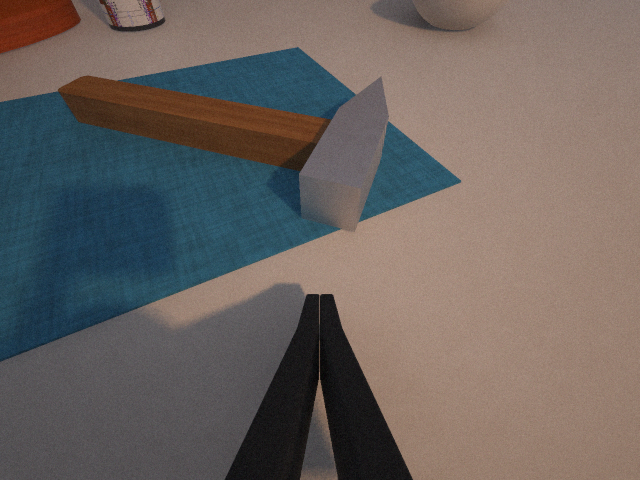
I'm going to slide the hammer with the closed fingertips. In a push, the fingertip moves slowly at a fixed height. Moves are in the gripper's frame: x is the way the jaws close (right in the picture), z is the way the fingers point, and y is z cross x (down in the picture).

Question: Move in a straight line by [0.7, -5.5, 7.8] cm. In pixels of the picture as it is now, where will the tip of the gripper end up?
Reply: [332, 169]

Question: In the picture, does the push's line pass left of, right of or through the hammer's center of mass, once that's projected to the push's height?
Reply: Through it

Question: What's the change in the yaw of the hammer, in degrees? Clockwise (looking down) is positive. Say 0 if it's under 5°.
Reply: 0
